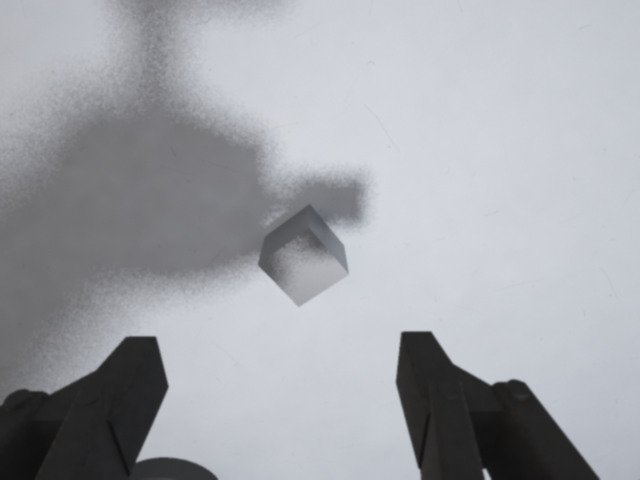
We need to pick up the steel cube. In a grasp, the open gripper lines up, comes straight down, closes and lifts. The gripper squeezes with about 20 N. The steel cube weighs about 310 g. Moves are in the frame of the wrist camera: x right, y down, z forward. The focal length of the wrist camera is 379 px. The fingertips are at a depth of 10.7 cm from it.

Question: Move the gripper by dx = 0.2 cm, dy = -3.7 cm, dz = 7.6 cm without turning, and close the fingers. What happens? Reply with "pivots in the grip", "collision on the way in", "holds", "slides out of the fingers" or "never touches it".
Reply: never touches it

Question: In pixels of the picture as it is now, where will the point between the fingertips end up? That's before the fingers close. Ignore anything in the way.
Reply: [301, 234]

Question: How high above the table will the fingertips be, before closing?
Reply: 3.9 cm

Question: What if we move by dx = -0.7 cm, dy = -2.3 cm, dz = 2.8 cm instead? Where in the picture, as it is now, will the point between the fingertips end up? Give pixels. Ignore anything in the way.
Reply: [268, 271]
